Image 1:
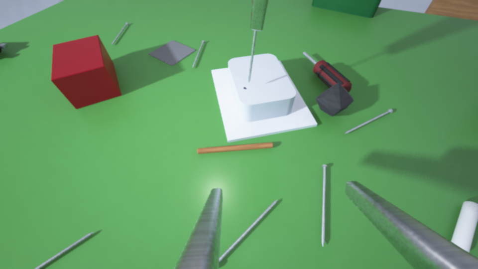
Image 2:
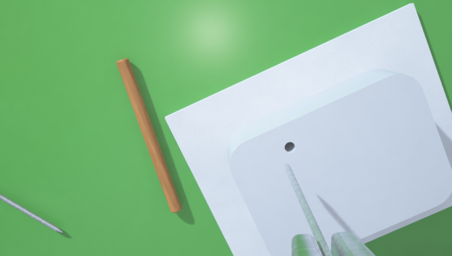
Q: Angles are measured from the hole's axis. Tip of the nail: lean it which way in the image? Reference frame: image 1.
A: Right
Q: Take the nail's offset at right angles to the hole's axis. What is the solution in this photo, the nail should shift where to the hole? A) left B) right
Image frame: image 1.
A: A
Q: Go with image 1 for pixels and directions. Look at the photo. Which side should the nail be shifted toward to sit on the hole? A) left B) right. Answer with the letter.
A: A
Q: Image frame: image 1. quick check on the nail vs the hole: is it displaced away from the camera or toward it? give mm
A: toward the camera, 3.7 mm
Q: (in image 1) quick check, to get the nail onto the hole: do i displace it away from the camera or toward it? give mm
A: away from the camera, 3.7 mm
